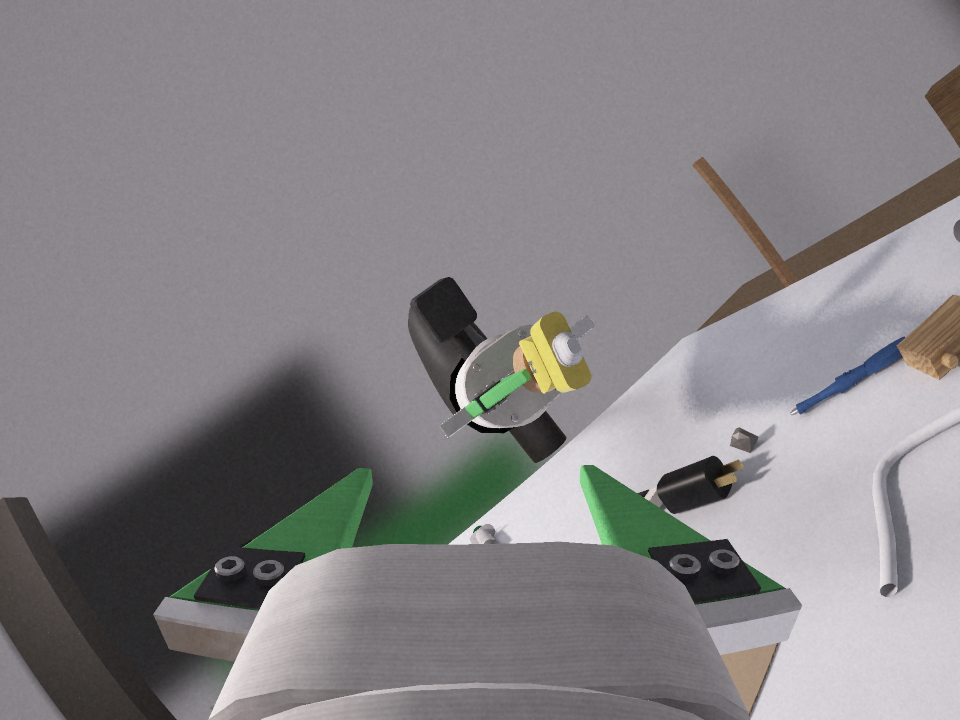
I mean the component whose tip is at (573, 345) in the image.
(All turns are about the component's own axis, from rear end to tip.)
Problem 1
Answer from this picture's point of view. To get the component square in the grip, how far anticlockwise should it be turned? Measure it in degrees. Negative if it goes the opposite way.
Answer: 12
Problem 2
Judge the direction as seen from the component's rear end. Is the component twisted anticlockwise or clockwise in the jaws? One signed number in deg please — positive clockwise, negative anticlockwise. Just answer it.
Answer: -12
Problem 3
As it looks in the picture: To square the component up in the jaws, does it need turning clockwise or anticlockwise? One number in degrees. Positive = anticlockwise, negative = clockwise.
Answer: 12
